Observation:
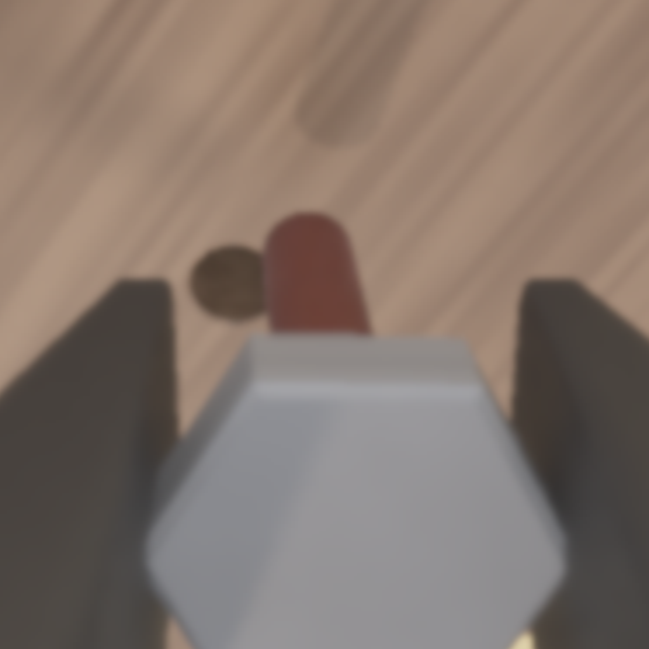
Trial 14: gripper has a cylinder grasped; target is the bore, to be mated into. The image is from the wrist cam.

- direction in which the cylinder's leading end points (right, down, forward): [-0.05, -0.26, 0.96]
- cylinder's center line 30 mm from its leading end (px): [348, 505]
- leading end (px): [307, 253]
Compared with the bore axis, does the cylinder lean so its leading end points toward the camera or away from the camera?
away
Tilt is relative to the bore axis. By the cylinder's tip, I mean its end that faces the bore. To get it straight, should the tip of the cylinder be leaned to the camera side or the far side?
Lean it 11° to the camera side.
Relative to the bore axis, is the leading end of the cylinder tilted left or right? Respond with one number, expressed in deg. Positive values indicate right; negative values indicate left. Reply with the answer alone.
-3
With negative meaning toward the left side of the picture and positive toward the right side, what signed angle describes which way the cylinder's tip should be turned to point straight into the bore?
+3°
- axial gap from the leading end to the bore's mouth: 7 mm
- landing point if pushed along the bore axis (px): [306, 195]
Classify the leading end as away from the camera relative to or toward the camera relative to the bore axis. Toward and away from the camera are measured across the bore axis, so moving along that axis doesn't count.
toward
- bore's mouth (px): [234, 285]
